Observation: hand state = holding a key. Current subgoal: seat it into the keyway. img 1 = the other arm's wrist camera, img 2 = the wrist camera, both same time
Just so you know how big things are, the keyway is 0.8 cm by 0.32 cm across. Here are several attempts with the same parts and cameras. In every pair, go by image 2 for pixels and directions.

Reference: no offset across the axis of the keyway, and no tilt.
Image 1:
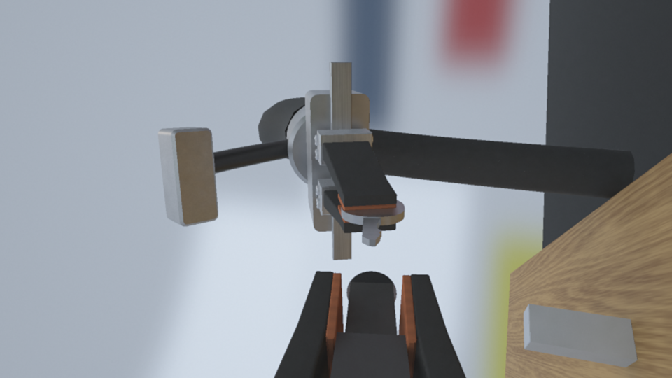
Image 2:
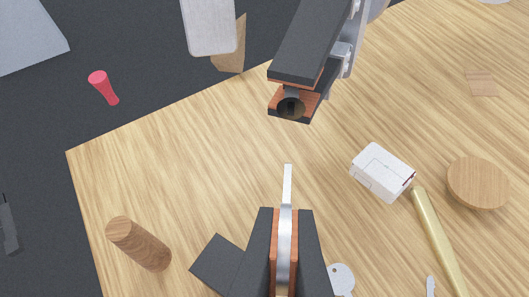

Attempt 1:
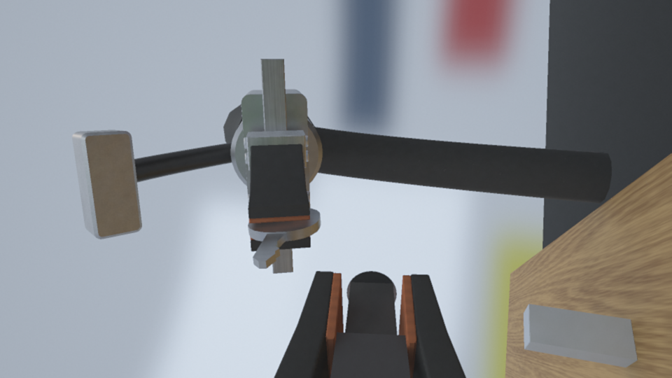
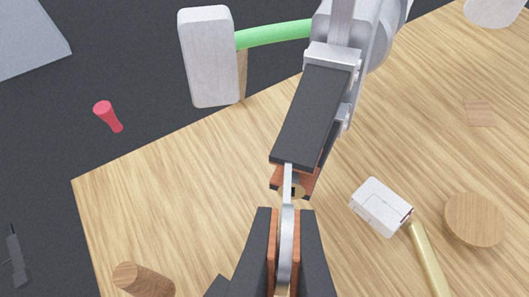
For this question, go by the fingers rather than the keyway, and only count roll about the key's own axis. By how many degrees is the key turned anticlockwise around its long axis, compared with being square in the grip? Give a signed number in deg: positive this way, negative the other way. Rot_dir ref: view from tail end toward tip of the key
-4
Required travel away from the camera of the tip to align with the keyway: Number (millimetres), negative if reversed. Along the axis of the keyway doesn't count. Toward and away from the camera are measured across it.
31.9
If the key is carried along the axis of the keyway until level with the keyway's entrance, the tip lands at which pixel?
[288, 145]
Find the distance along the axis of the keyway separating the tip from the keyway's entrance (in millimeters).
9.9

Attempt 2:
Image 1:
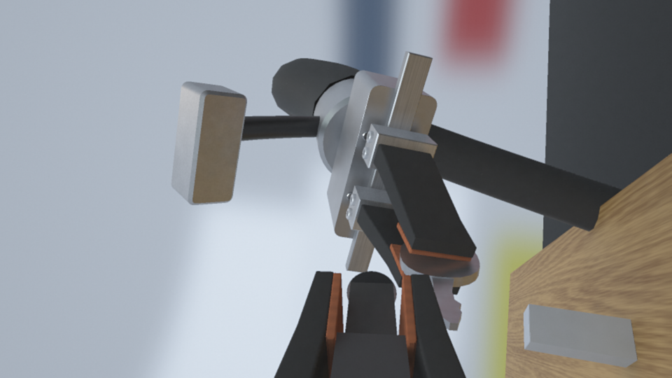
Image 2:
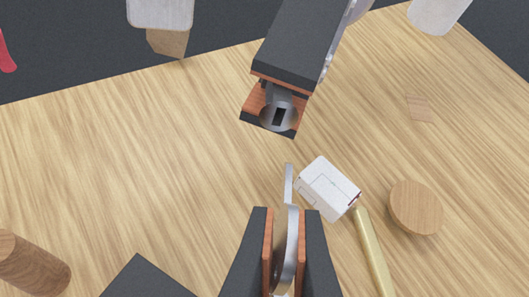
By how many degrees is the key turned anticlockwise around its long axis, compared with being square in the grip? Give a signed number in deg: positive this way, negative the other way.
-13
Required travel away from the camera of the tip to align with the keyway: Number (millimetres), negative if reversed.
-23.7
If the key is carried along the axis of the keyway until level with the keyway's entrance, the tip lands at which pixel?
[287, 163]
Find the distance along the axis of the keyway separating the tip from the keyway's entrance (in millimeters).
0.3

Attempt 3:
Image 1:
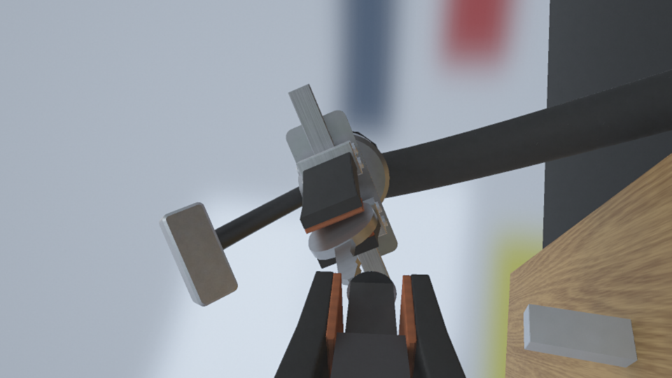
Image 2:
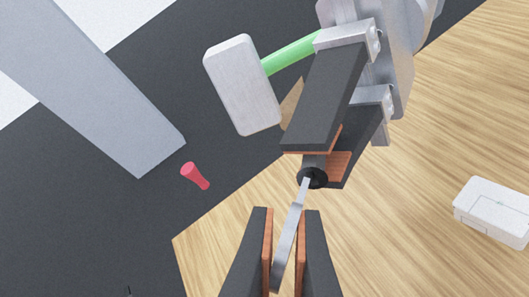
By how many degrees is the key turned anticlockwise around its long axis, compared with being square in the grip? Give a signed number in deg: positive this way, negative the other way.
-7
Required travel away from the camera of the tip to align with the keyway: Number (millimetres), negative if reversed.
4.8
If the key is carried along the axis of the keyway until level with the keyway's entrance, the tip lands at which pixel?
[308, 169]
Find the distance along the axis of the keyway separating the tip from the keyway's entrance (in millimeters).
6.1

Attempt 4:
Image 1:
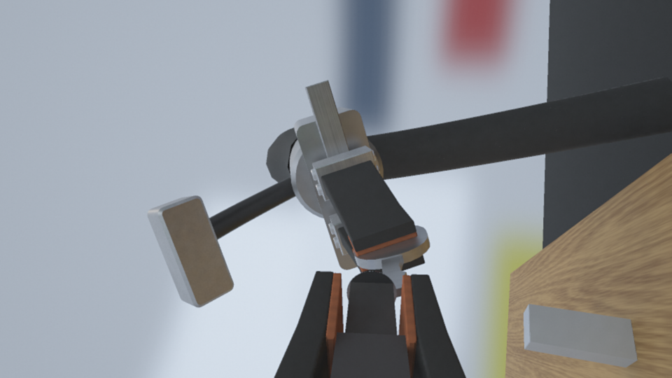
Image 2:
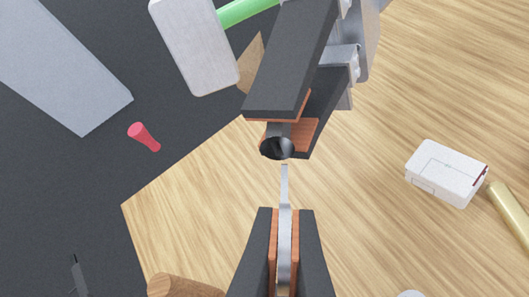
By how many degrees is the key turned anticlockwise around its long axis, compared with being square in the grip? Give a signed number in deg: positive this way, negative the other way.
0
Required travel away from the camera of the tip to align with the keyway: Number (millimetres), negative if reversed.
-6.6
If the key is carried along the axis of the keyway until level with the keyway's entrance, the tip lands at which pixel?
[284, 160]
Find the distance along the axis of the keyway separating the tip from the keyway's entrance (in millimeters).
2.4
